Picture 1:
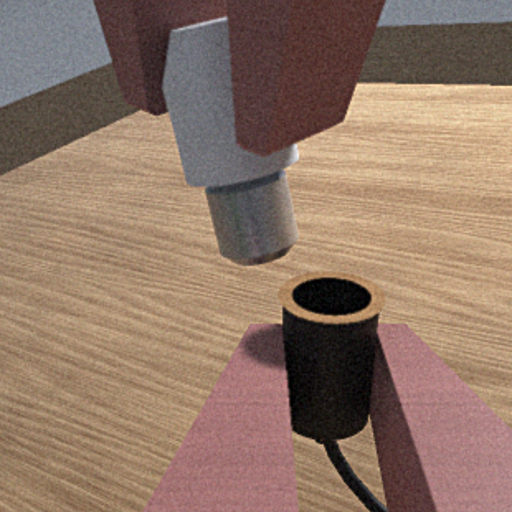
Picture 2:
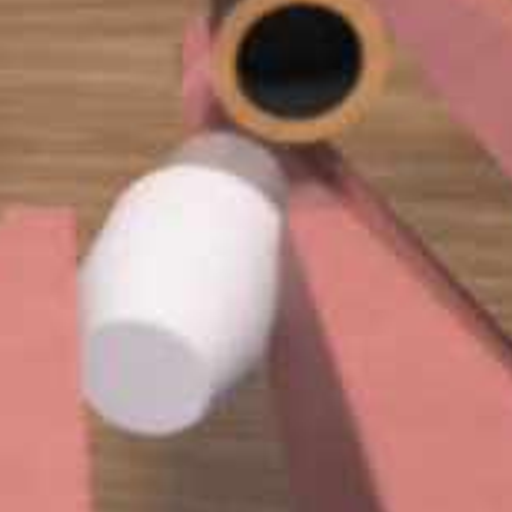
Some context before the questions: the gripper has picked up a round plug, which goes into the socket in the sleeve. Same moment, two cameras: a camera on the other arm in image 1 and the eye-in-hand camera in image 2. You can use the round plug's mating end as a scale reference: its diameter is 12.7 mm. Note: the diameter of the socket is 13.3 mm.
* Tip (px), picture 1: [261, 255]
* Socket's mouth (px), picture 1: [331, 296]
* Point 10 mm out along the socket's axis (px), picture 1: [334, 241]
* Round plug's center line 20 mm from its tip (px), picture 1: [233, 129]
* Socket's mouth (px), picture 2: [298, 62]
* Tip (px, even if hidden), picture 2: [228, 182]
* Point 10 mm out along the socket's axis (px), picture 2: [308, 100]
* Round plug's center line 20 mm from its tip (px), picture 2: [183, 283]
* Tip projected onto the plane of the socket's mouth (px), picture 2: [223, 146]
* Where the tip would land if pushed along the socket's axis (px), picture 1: [261, 302]
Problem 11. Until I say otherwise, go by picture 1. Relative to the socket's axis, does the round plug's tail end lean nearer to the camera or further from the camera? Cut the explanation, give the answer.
Further
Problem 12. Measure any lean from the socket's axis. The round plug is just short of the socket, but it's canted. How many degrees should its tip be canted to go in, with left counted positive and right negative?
+13°
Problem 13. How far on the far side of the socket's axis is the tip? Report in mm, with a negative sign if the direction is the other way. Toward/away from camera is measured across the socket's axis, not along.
-3.1
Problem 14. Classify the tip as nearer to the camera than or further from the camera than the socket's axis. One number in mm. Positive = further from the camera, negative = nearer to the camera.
-3.1
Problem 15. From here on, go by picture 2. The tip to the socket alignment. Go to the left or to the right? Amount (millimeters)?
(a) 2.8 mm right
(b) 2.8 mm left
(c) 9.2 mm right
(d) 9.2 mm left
c
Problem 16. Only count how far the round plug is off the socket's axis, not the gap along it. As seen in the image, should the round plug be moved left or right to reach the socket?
Right
